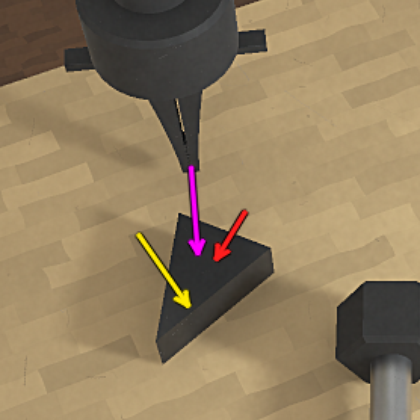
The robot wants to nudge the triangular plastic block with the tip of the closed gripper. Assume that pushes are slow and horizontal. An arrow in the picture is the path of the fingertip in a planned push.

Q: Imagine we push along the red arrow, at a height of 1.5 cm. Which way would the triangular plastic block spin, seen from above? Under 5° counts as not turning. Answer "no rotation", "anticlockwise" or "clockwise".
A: no rotation
